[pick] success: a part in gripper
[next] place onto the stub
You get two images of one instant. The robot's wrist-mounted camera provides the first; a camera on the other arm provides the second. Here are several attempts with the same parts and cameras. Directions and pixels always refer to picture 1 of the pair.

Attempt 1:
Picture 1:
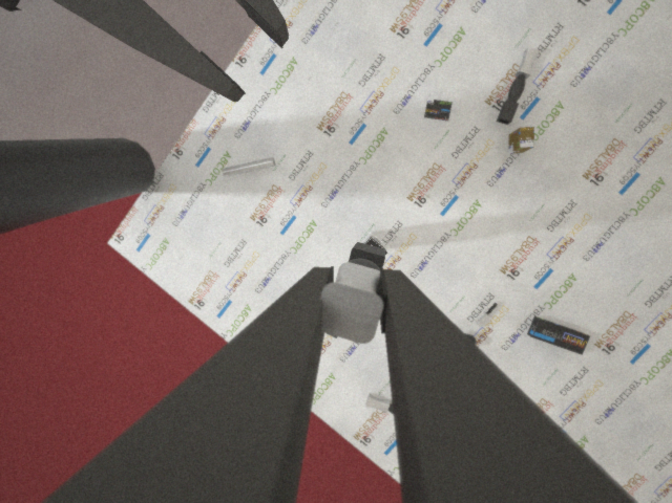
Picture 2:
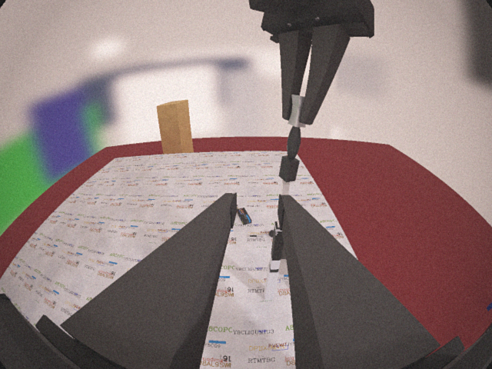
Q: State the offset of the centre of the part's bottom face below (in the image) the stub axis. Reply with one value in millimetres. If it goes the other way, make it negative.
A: -3
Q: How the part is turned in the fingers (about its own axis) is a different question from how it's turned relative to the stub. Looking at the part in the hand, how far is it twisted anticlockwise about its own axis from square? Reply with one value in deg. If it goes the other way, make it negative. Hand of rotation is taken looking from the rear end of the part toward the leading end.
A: -13
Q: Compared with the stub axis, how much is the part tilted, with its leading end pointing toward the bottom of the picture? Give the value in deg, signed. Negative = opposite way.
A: -4
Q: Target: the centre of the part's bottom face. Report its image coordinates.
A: (367, 257)

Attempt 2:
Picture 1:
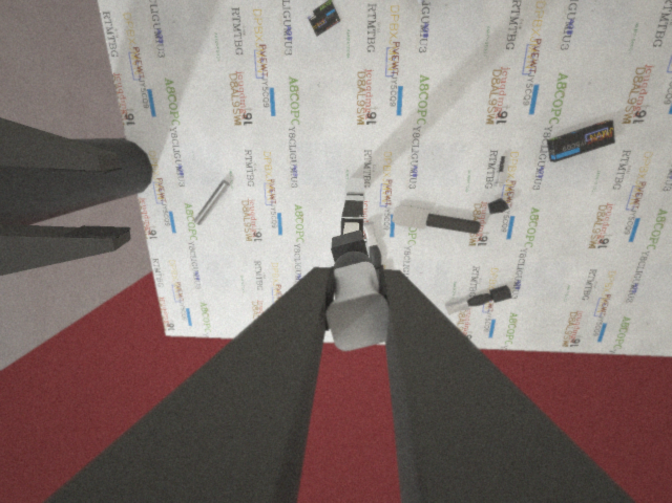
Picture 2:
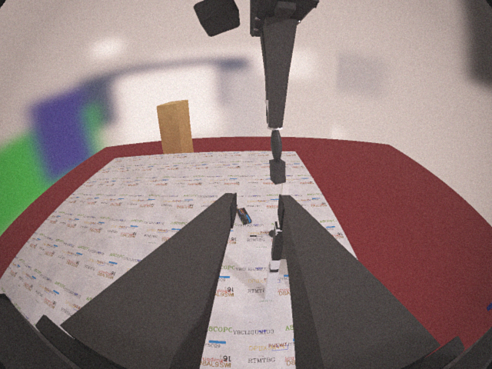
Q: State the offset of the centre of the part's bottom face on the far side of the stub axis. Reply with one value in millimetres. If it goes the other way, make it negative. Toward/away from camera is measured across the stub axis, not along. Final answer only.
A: -9
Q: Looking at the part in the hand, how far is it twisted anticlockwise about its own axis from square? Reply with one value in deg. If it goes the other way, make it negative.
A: 16
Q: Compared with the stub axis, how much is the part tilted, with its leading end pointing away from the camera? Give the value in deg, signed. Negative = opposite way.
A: 6
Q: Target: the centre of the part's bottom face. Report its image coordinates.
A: (349, 245)

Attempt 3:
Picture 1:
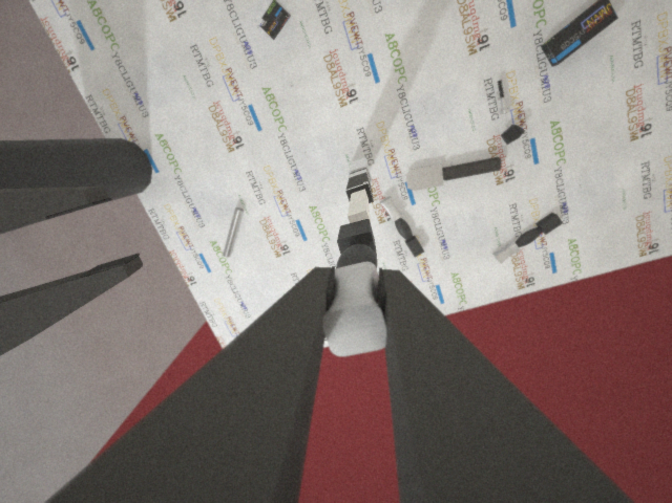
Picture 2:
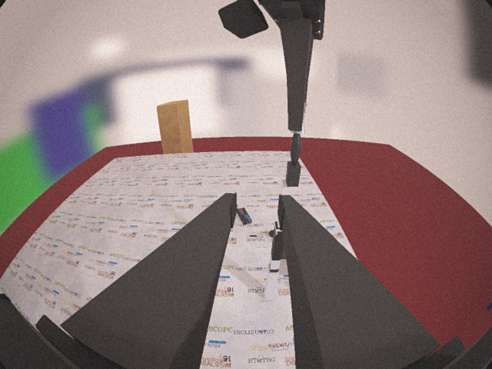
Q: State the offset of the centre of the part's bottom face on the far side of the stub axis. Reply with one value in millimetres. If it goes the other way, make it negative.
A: 7
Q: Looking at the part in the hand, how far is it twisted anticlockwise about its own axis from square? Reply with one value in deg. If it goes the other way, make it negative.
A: 16
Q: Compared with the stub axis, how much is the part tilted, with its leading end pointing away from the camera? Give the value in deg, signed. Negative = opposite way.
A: 0
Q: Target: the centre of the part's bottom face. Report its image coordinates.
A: (357, 233)
